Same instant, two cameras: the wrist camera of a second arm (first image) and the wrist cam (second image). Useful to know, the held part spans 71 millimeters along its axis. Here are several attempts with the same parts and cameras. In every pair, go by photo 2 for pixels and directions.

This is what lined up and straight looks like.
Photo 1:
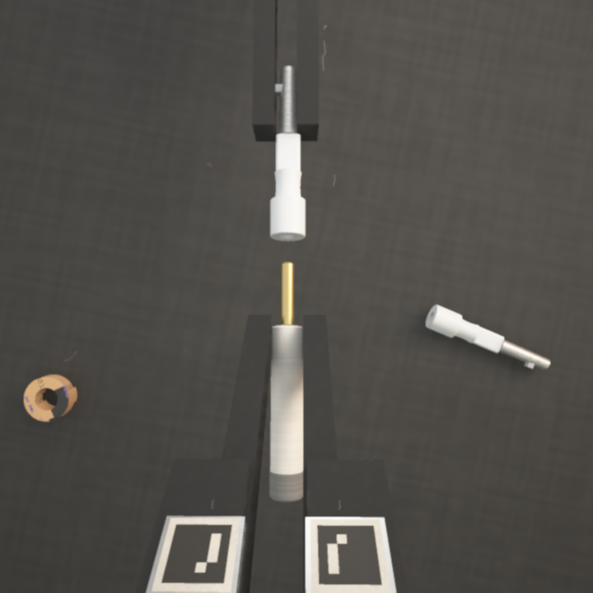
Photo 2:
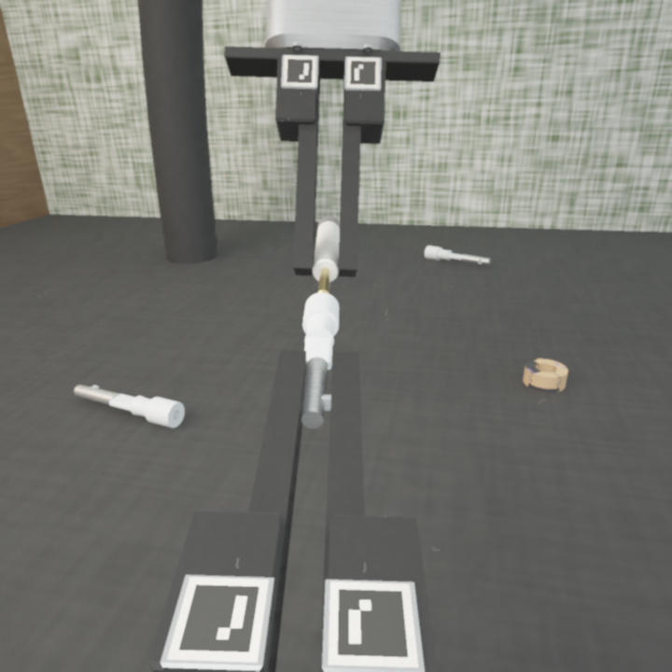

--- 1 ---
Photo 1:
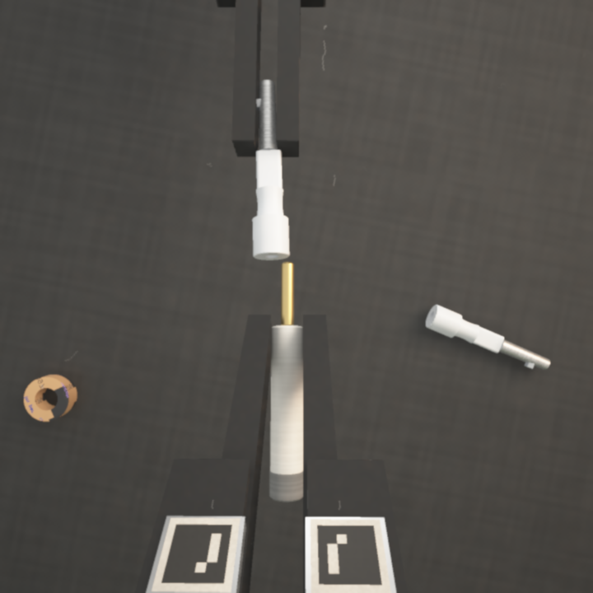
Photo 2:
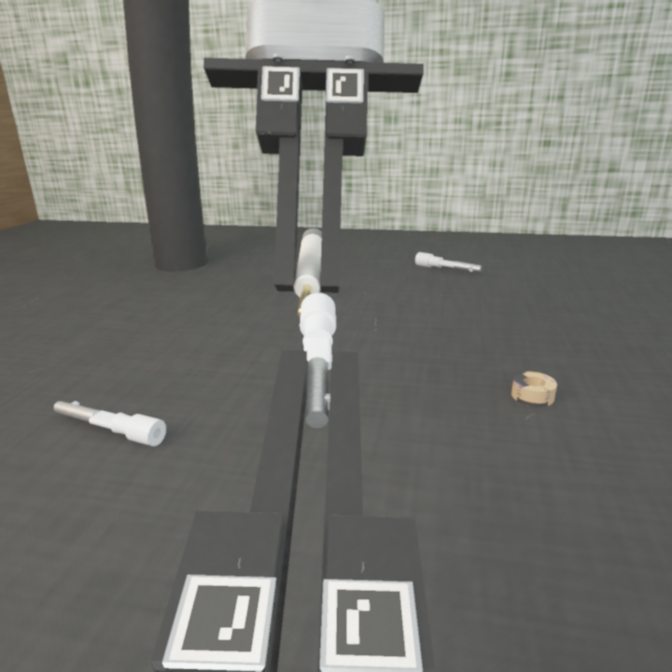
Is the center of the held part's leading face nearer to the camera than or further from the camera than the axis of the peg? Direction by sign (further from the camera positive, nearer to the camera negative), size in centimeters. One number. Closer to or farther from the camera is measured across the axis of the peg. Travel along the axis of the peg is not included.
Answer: -0.47
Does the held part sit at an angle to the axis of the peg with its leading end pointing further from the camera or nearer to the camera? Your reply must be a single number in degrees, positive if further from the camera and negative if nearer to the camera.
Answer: 1
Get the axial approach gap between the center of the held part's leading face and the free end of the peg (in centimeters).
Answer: 0.16 cm

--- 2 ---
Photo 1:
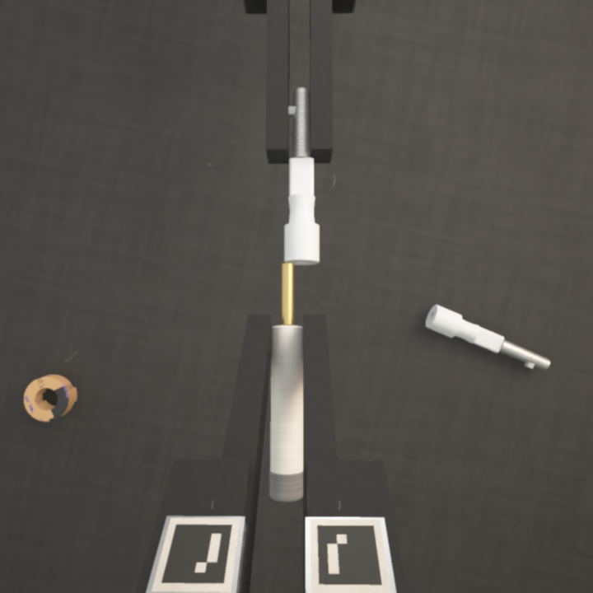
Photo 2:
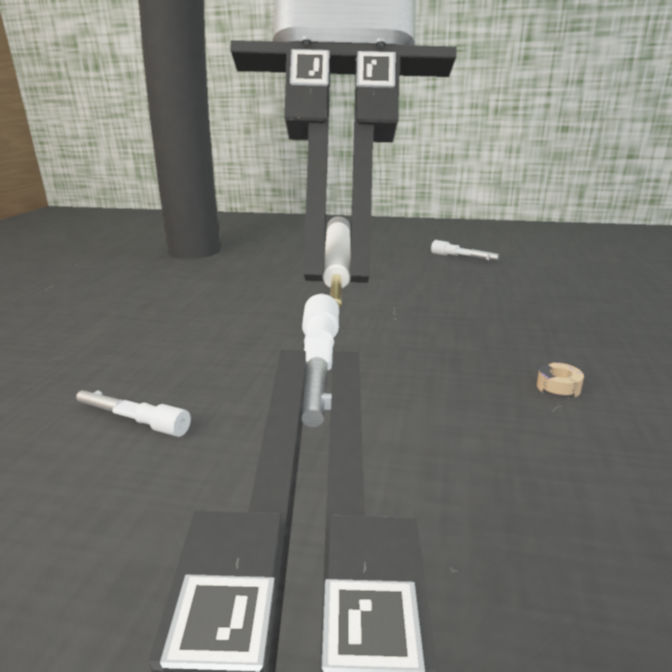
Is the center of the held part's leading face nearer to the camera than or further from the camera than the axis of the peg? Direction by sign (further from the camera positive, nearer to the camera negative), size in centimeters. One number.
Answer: 0.22
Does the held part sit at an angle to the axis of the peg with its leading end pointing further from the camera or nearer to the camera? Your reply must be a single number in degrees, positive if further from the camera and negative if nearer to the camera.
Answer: 3
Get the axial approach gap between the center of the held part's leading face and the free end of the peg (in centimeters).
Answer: 0.04 cm

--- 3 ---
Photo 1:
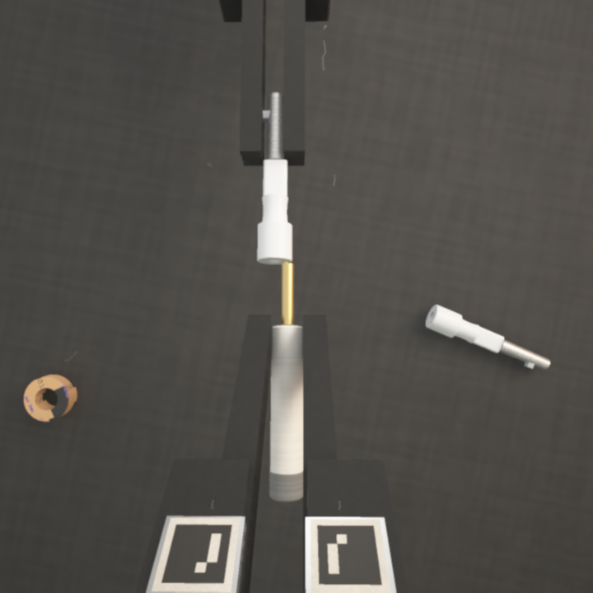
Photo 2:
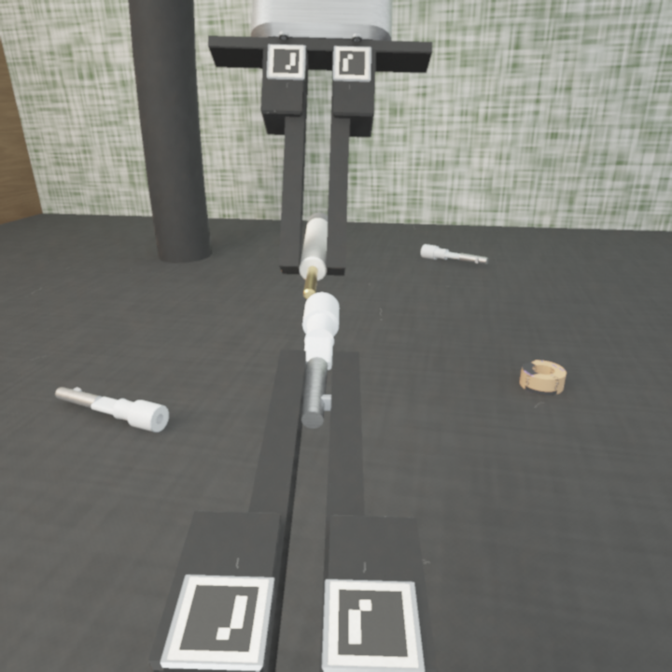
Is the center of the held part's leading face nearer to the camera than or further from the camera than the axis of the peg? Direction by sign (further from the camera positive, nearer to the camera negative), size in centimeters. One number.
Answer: 0.41
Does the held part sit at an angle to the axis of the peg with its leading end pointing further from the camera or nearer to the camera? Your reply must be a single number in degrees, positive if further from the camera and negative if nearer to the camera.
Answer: 0
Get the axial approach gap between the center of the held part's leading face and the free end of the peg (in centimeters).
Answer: 0.16 cm

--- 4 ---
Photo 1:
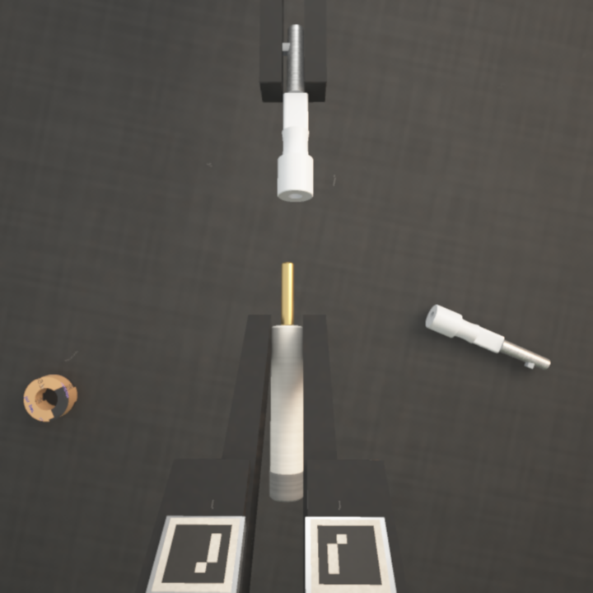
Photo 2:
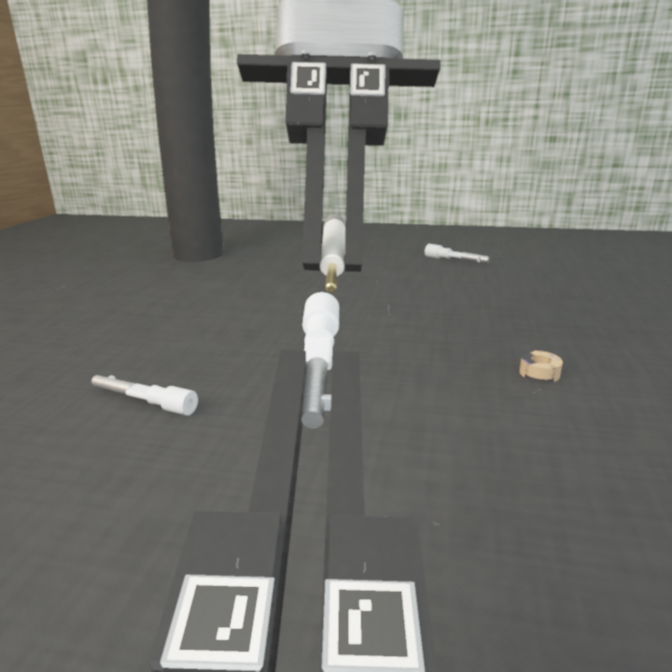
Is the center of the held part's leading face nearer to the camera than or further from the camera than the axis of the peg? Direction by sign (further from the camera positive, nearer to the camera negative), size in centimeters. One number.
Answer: -0.39
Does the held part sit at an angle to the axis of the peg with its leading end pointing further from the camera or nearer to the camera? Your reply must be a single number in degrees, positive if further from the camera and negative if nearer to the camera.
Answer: 0
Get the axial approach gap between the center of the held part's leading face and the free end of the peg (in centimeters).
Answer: 2.58 cm
